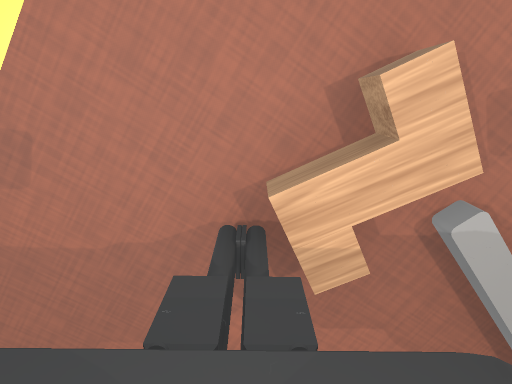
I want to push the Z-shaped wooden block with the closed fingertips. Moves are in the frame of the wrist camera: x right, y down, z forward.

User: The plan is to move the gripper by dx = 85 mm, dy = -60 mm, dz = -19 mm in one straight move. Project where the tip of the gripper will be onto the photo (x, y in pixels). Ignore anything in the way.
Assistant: (422, 121)

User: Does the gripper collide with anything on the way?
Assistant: Yes

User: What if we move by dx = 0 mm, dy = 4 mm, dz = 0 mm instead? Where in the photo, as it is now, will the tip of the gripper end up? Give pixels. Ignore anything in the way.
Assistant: (242, 250)
